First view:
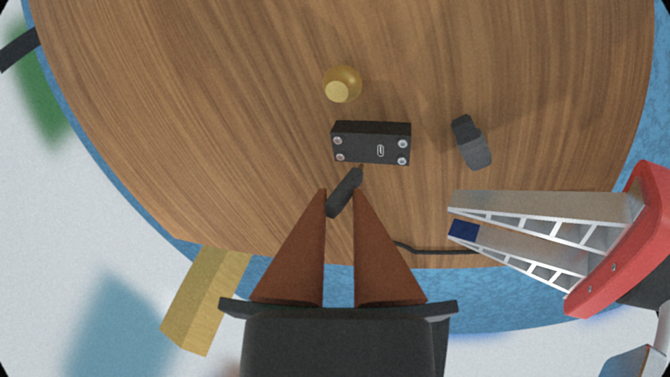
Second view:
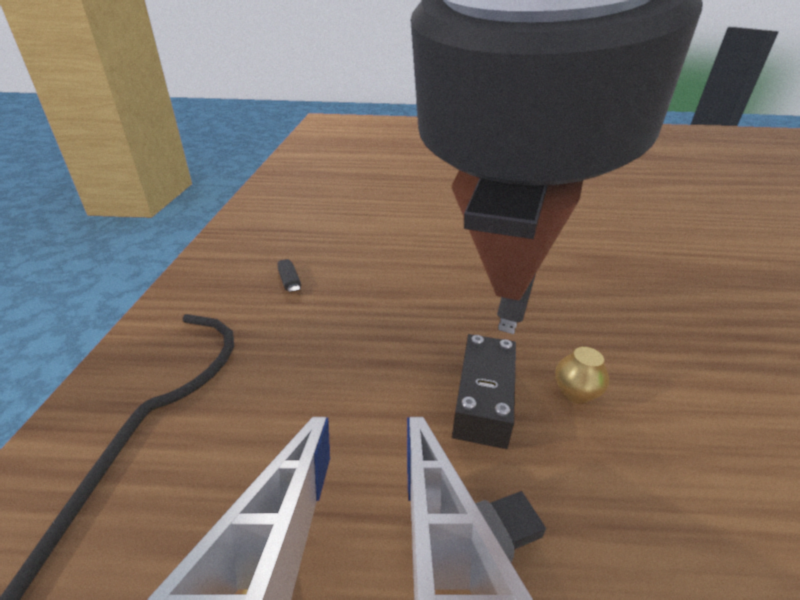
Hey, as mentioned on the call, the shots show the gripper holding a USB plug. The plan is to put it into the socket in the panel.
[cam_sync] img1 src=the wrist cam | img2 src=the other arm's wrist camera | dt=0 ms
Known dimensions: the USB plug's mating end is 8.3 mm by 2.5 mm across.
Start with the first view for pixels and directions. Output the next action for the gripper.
Tilt the USB plug's tail end 15 degrees right, pivoting on its leading end. Twist it 8 degrees counterclockwise, as seen from its tail end. Move the USB plug 9 mm right and 3 mm away from the camera. Then slide it straight in.
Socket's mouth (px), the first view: (380, 150)
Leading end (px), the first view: (361, 168)
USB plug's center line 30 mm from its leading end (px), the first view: (338, 199)
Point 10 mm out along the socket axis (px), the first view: (378, 159)
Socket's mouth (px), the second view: (486, 383)
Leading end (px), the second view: (506, 331)
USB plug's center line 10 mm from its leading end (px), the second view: (511, 311)
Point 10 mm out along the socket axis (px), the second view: (489, 367)
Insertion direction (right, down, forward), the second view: [-0.02, 0.82, 0.57]
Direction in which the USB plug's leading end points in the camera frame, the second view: [-0.15, 0.92, 0.37]
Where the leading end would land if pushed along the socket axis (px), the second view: (497, 372)
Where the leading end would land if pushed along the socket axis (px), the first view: (368, 144)
